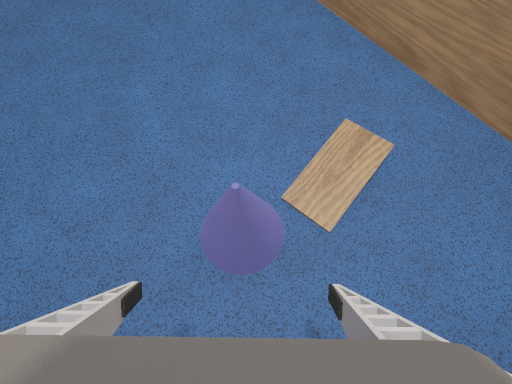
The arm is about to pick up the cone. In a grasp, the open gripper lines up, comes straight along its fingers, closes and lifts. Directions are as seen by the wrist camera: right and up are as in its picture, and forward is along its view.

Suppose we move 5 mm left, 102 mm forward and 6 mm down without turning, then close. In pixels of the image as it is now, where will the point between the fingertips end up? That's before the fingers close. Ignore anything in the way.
[239, 252]

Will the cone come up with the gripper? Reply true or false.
false

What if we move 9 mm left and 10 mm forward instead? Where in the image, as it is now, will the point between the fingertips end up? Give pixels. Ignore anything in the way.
[217, 283]

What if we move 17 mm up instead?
[234, 252]
